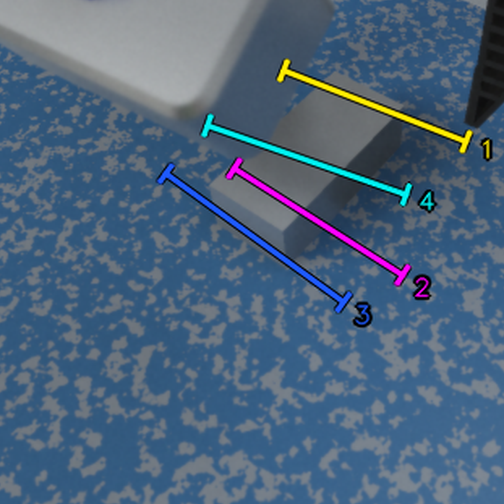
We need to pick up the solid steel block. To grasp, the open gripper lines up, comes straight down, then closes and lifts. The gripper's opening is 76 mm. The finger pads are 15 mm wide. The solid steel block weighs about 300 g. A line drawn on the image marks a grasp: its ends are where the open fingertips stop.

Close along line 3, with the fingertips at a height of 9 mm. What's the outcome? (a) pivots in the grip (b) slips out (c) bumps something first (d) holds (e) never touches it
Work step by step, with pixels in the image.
Open fingertips: [165, 173] and [343, 302]
Way in: clear.
The fingers overlap it by 11 mm from their tips.
Width at the pads: 29 mm
Once gripped, the pads press on it head-on.
Weight: about 300 g
Center of mass: [312, 164], 31 mm horizontally from the middle of where it's gripped
The pads can hold that.
Answer: d
